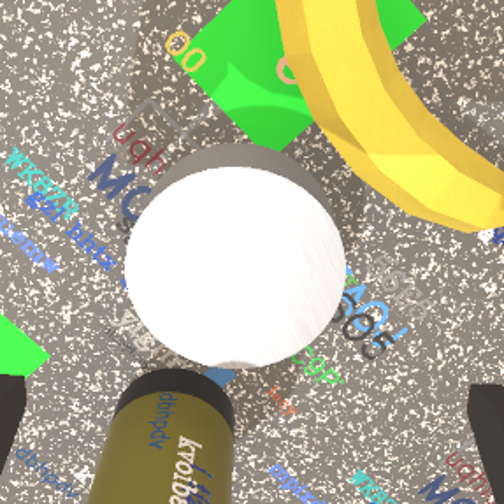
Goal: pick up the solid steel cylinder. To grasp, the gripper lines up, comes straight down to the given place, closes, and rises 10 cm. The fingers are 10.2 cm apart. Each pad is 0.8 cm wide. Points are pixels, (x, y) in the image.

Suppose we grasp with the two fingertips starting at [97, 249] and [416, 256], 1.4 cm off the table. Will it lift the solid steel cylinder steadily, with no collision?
Yes
